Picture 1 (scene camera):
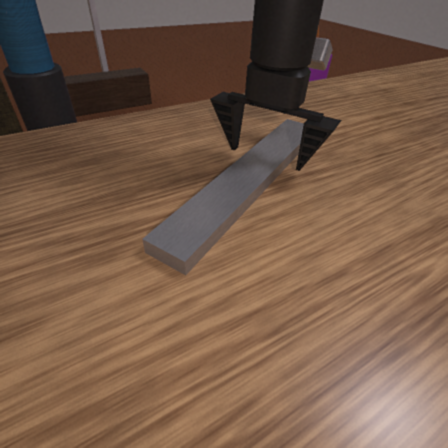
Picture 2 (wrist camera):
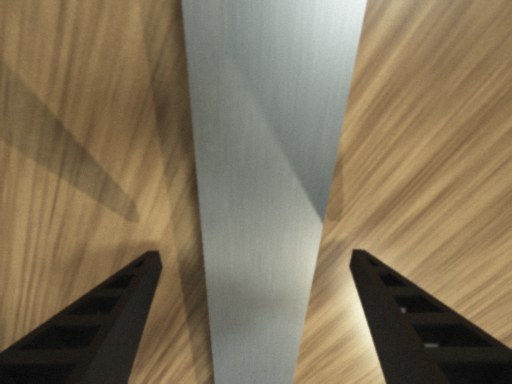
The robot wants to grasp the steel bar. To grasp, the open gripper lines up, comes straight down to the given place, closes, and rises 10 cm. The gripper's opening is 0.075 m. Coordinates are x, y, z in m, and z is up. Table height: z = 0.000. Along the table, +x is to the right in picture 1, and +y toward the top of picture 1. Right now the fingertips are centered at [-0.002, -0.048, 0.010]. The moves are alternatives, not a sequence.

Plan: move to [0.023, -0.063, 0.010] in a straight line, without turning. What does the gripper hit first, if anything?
The steel bar

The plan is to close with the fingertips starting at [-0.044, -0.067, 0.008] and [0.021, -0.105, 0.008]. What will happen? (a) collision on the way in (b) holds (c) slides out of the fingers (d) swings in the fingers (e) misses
b

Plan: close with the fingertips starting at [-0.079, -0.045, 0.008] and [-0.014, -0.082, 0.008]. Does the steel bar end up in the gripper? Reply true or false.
false

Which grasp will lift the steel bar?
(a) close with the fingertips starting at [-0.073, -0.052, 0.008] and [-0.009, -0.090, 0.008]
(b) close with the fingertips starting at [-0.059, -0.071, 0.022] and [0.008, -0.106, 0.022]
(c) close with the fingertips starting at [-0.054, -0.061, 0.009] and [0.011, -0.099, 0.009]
(c)

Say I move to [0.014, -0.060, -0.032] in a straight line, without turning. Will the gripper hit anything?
Yes.
